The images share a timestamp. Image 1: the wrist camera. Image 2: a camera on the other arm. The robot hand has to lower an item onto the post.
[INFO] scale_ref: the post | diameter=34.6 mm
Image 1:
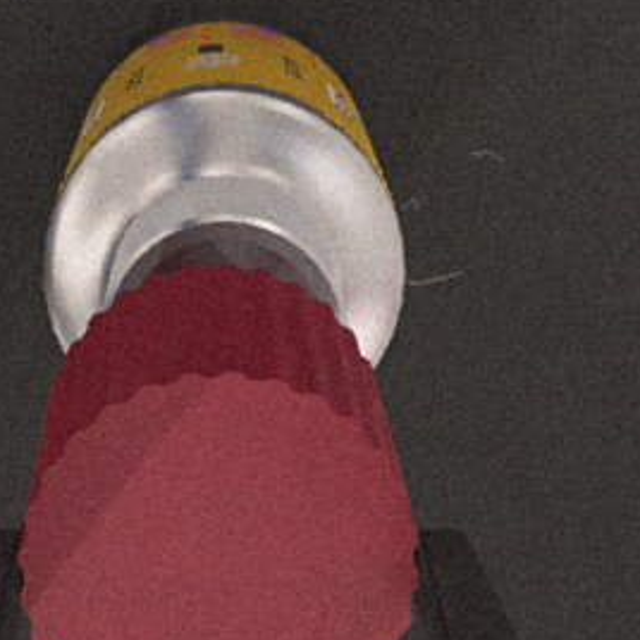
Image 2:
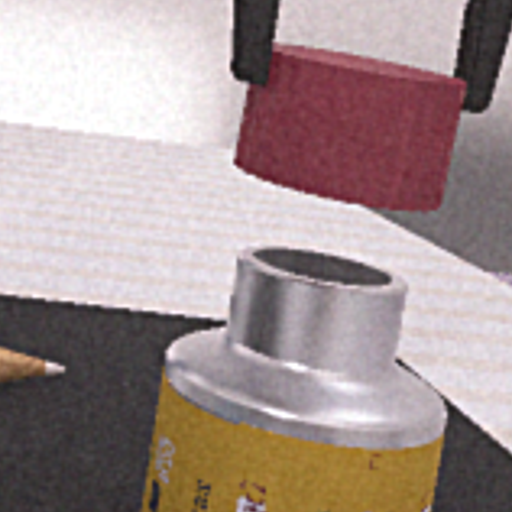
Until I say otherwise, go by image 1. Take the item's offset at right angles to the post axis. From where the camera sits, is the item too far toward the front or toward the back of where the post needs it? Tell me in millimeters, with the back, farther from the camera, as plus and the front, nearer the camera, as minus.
+2 mm
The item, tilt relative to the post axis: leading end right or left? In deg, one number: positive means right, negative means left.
-1
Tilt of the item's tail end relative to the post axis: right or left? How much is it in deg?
1° right
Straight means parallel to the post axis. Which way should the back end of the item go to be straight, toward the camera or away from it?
Toward the camera, by 2°.
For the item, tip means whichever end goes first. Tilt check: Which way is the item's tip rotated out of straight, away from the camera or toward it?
The tip is rotated 2° toward the camera.
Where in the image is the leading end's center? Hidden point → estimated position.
[215, 427]
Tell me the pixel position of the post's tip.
[224, 340]
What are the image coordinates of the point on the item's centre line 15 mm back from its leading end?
[217, 505]
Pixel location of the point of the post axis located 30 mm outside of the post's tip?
[225, 466]
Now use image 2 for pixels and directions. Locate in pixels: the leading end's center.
[335, 183]
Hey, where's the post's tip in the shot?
[322, 266]
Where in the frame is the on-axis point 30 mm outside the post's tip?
[345, 123]
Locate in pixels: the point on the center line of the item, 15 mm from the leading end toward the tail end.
[349, 110]
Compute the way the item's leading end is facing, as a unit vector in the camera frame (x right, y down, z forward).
[-0.17, 0.98, 0.11]
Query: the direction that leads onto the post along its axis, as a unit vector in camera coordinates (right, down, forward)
[-0.14, 0.99, 0.07]
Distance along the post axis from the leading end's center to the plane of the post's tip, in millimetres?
18 mm
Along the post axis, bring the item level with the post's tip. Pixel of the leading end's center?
[321, 268]
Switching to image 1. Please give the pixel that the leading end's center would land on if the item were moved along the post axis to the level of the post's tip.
[215, 357]
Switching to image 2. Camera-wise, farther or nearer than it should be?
Nearer
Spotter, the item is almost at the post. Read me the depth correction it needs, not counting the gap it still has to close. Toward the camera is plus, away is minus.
-3 mm
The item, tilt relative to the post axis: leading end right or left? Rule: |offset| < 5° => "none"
none
